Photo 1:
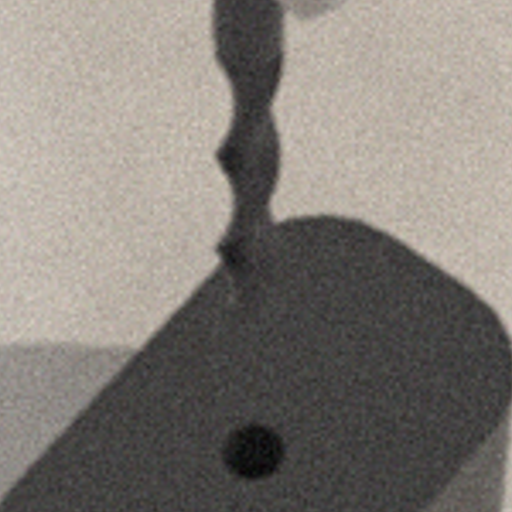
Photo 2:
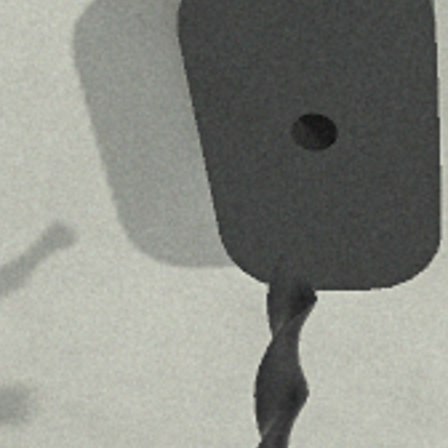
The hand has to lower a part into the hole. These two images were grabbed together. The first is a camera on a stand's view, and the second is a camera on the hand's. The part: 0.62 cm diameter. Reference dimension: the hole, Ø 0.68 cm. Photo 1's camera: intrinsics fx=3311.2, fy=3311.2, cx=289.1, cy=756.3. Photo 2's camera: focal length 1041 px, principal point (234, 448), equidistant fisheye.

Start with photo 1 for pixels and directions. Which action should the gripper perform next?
It's lined up and straight, so push it straight in.
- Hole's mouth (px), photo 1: (253, 452)
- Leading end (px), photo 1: (245, 296)
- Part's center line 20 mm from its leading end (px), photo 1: (247, 180)
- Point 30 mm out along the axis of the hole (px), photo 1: (248, 303)
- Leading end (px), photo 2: (294, 272)
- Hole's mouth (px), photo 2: (314, 132)
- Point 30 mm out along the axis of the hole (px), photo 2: (297, 268)
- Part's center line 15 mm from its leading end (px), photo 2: (285, 358)
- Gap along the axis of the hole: 30.9 mm
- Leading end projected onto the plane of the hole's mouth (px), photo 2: (312, 132)
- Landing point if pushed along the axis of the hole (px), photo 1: (251, 450)
